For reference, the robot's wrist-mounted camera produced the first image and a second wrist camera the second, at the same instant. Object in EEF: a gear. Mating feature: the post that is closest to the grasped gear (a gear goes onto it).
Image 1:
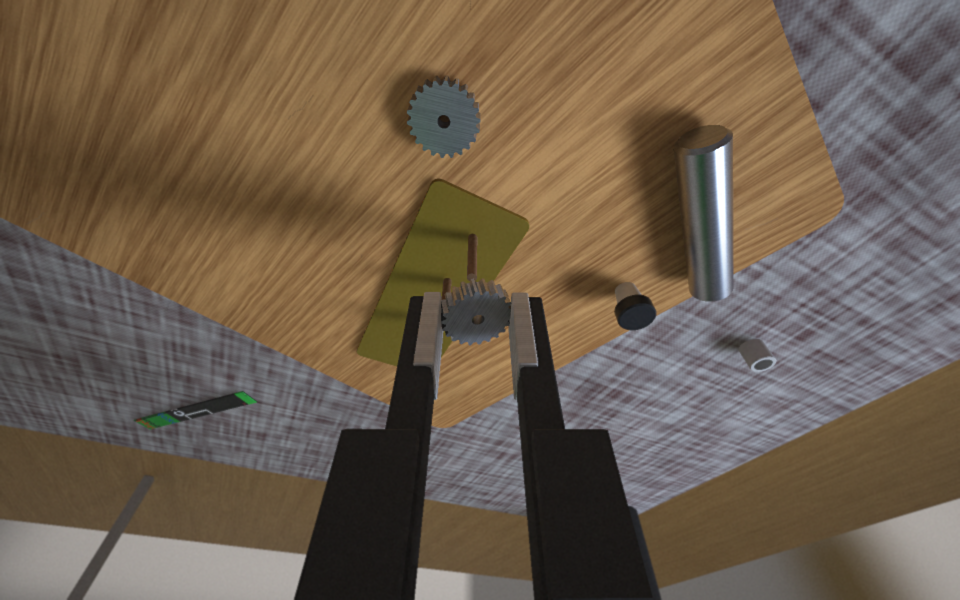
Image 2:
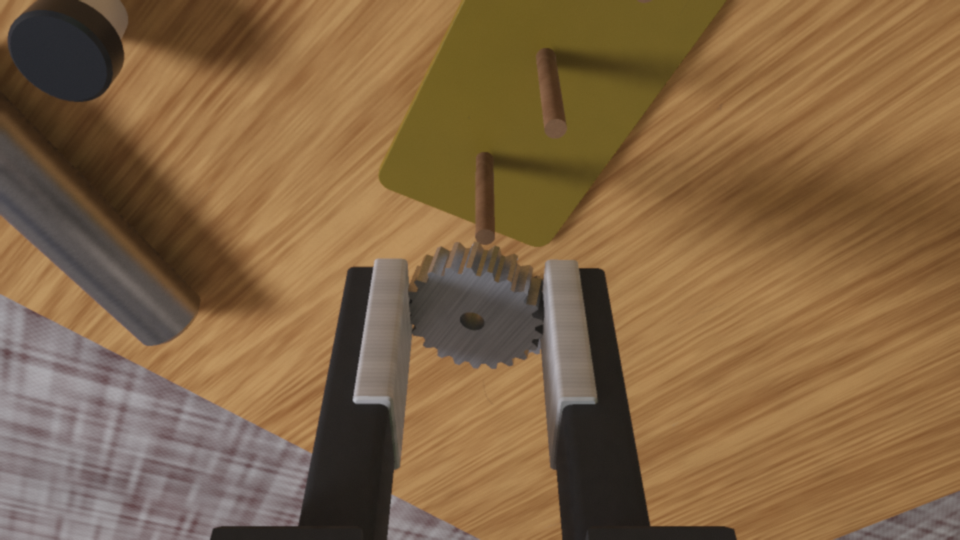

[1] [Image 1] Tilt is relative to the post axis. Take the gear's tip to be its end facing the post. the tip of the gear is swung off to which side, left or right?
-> left
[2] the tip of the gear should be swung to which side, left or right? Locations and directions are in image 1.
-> right
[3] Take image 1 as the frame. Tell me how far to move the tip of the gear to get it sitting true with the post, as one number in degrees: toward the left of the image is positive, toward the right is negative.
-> -11.5°
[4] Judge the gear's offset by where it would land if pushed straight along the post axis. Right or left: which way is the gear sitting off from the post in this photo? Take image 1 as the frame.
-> right
